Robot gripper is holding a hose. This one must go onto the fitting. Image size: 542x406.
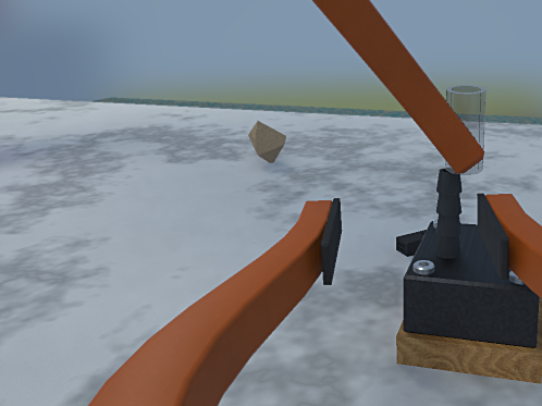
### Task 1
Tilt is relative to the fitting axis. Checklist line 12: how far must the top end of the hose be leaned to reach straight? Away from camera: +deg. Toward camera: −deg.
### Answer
5°
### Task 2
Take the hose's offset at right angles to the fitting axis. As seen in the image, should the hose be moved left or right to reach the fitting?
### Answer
Left
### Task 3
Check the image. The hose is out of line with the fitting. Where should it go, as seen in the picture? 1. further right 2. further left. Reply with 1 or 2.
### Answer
2
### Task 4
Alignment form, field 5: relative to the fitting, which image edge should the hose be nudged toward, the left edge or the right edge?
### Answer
Left edge
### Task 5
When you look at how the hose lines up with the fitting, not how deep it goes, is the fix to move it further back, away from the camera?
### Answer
Yes
